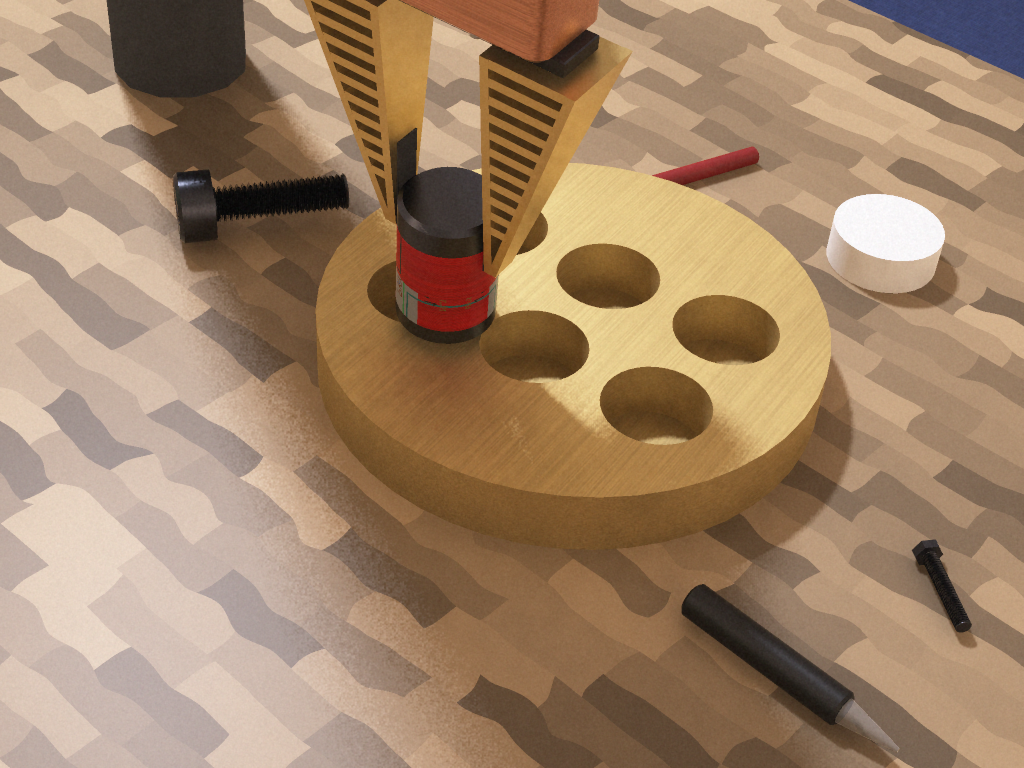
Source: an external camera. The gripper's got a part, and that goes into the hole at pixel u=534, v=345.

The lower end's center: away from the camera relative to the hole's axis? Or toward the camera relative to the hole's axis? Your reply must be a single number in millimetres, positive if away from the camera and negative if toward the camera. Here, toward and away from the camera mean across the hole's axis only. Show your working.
Lower end at (445, 311), hole at (534, 345)
Gap along the axis ≈ 1.7 mm
Pushed straight in, it lands at (445, 314)
Its miss has a component of 25.4 px away from the camera
Scale that way ≈ 1.69 px/mm
Offset = 25.4 / 1.69 = 15.0 mm
Answer: 15.0
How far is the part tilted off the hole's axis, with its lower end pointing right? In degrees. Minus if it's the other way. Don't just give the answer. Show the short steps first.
Lower end at (445, 311)
50 mm back along its center line: (450, 214)
If it were straight, that would be at (449, 207)
The difference has a component of 1.1 px right
At about 2.72 px/mm, that's 1.1 / 2.72 = 0.4 mm
Its top leans asin(0.4 / 50) = 0° that way
Answer: 0
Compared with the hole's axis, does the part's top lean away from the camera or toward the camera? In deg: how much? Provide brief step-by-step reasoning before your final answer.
If it were straight, the part would be seen about 50° from end-on
It's seen about 45° from end-on
Its top leans 50 - 45 = 5° toward the camera, so its lower end points away from the camera
Answer: 5° toward
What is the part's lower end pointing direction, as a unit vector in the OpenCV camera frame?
[-0.06, 0.67, 0.74]
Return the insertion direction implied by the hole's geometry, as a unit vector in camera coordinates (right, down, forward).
[-0.05, 0.74, 0.67]
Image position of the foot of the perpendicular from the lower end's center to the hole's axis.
(534, 342)
